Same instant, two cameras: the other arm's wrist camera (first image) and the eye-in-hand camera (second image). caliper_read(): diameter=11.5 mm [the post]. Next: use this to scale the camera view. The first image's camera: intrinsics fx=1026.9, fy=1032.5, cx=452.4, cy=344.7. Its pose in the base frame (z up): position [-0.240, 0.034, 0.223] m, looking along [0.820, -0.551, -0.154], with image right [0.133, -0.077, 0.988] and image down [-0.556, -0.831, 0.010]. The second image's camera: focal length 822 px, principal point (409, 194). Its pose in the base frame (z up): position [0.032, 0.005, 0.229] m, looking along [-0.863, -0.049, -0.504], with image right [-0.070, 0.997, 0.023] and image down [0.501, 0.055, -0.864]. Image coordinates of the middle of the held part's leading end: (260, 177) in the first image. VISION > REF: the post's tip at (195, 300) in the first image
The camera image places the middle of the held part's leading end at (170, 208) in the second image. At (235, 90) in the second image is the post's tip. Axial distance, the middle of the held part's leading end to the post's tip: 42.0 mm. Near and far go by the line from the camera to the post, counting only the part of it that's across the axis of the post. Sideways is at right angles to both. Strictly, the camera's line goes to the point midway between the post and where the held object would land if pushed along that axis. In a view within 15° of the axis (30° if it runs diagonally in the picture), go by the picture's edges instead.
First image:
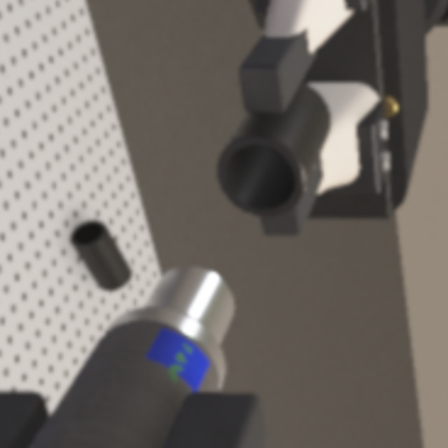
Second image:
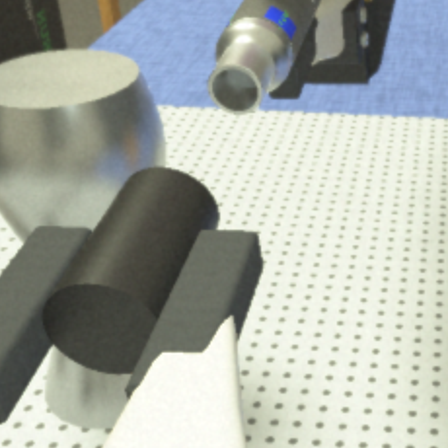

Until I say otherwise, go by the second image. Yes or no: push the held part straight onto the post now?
Yes. It's lined up and straight, so slide it straight on.
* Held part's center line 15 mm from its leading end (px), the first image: (278, 144)
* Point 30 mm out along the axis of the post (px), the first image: (244, 207)
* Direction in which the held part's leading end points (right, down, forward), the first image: [-0.07, 0.56, -0.83]
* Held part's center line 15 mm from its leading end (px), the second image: (138, 267)
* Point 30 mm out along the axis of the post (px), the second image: (192, 168)
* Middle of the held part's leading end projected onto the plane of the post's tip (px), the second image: (235, 90)
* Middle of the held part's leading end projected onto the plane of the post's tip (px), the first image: (195, 300)
